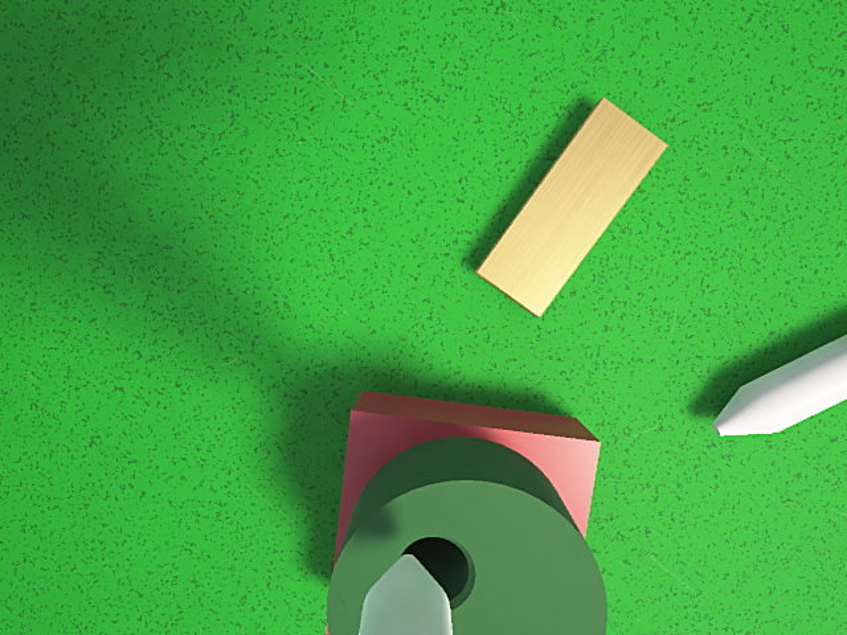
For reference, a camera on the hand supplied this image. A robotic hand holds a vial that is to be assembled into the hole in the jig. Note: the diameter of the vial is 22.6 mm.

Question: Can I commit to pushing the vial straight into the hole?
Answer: No. Shift the vial 8 mm to the right and 10 mm further from the camera. Then slide it straight in.
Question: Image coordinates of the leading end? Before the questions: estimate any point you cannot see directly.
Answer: [407, 562]
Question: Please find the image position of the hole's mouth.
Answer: [433, 574]
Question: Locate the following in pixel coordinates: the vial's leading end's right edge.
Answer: [417, 563]
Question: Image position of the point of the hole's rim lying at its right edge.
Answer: [469, 576]
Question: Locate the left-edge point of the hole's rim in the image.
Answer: [396, 573]
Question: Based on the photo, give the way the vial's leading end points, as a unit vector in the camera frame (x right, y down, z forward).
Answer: [-0.01, -0.12, 0.99]
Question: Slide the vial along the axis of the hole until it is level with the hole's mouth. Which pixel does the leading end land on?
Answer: [409, 543]
